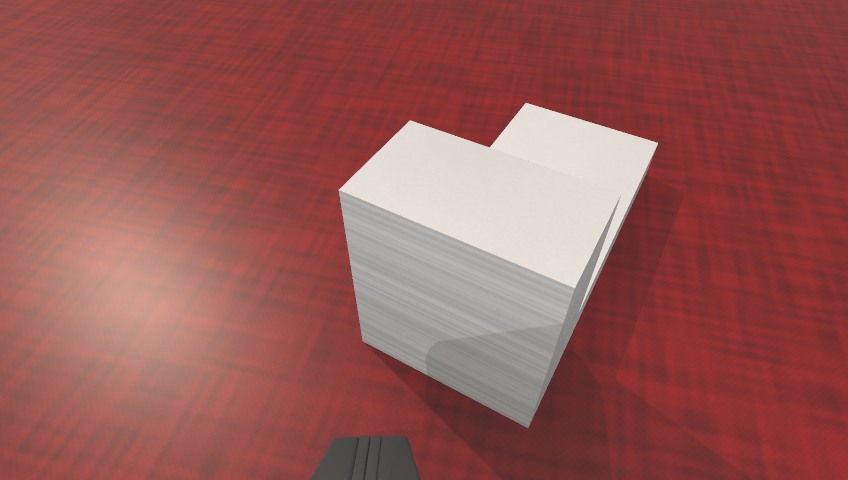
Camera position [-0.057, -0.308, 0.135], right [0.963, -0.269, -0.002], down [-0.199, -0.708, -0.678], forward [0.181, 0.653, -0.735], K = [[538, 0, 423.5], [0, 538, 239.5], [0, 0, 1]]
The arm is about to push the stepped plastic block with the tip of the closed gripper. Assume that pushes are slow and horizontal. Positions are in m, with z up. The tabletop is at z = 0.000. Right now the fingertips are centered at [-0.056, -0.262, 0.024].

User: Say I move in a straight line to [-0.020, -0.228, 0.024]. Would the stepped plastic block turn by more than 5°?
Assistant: No
